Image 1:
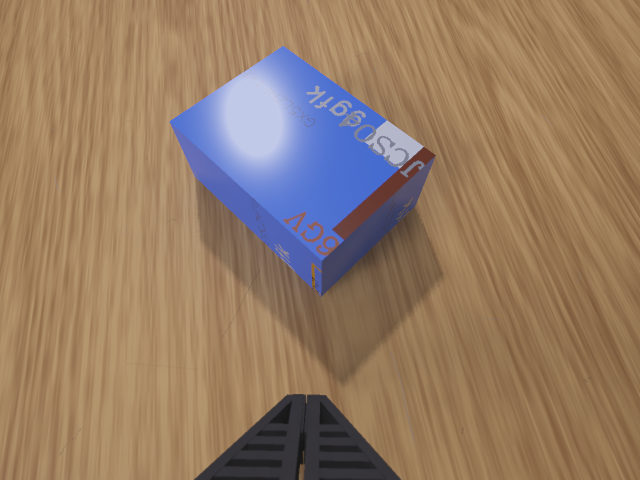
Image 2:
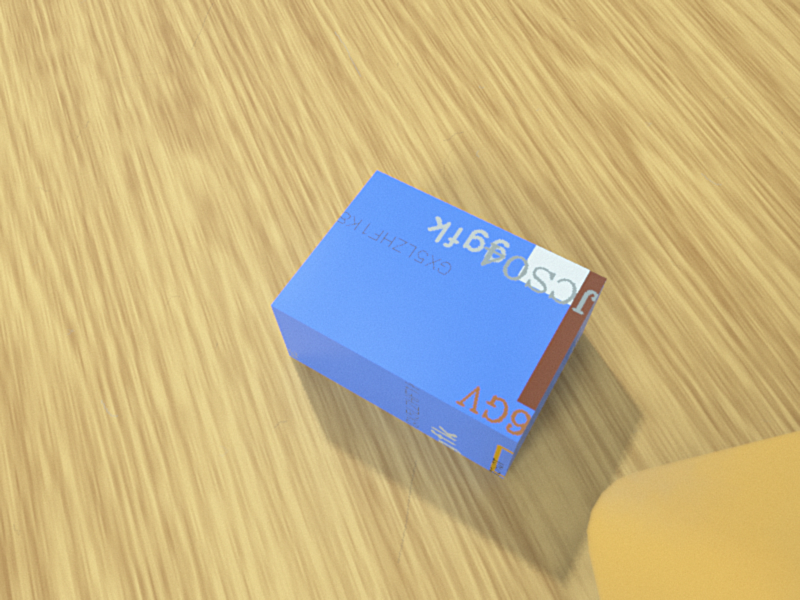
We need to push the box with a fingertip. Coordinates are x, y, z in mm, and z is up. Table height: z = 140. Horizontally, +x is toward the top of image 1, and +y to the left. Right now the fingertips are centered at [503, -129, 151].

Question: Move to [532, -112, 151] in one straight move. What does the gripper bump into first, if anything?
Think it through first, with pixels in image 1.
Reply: Path of the gripper's tip: [306, 408] to [251, 302]
Height above the table: 11 mm to 11 mm
Nothing is in the way.
Answer: Nothing

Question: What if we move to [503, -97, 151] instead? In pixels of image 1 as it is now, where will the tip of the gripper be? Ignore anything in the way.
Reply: [185, 408]

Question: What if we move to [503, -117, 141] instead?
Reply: [265, 411]
